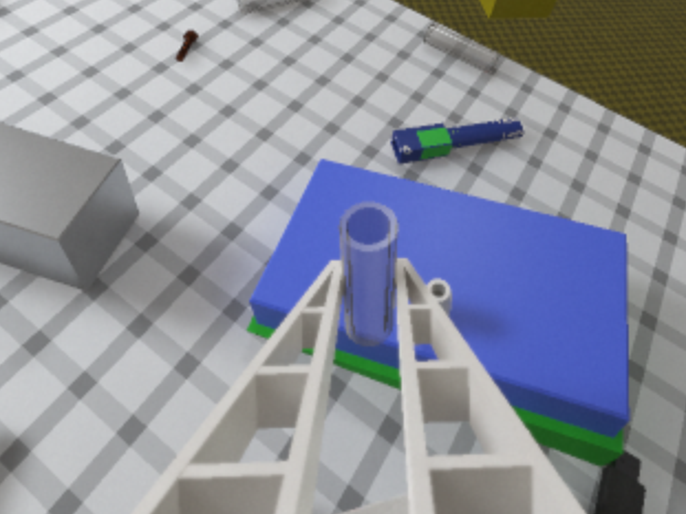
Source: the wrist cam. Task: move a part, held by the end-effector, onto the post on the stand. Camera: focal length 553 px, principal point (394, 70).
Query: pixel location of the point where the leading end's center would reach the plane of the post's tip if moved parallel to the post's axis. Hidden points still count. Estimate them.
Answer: (370, 351)

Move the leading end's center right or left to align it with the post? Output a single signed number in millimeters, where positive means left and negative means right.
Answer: -18.5

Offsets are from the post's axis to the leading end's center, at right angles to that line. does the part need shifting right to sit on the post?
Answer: yes

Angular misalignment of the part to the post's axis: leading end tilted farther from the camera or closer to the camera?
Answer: closer

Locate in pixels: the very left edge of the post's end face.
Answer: (426, 289)

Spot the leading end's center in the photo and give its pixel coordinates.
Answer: (369, 322)

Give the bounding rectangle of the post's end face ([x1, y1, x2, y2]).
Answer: [426, 279, 450, 301]

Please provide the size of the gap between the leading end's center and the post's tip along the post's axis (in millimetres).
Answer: 18.2

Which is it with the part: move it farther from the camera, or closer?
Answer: Move it farther from the camera, 18.6 mm.

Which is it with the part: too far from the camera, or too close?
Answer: Too close to the camera, 18.6 mm.

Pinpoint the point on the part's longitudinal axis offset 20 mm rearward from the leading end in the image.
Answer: (368, 278)

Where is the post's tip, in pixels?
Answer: (438, 290)

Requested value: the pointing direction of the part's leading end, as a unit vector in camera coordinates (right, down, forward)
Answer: [-0.03, 0.79, 0.61]

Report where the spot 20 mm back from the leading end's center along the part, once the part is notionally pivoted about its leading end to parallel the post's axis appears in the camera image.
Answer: (366, 285)

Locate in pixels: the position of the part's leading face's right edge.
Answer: (393, 324)
